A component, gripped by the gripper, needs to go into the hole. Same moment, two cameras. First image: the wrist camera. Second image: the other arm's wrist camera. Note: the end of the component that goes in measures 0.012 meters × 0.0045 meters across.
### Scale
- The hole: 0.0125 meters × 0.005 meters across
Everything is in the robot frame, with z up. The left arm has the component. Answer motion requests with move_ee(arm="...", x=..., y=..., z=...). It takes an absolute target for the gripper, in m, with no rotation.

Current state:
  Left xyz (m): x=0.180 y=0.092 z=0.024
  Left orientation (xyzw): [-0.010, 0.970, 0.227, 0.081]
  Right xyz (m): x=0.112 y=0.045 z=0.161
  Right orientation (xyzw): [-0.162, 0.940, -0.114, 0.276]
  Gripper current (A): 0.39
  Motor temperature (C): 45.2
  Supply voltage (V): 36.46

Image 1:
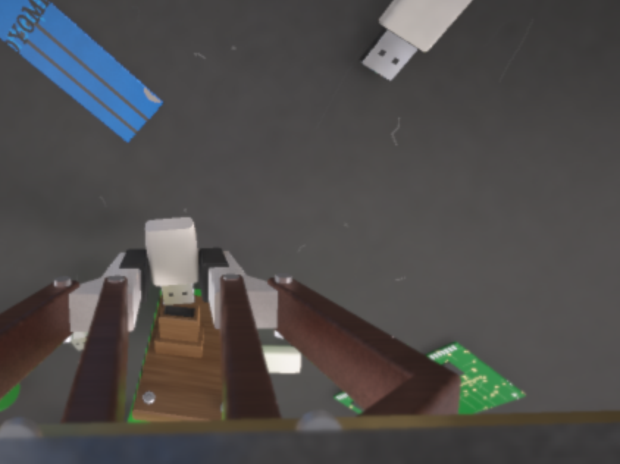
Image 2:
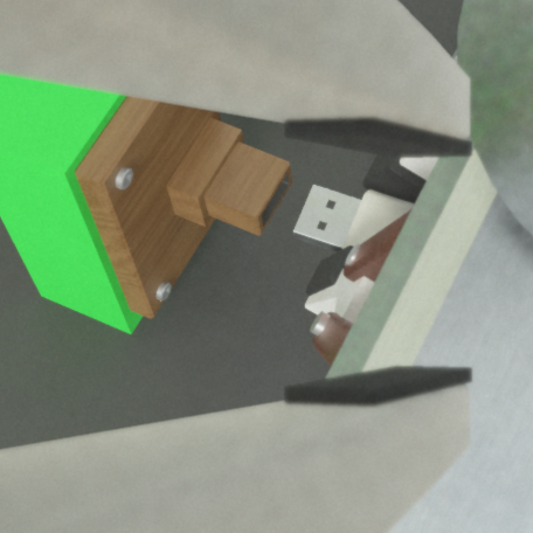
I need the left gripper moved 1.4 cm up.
move_ee(arm="left", x=0.180, y=0.092, z=0.038)
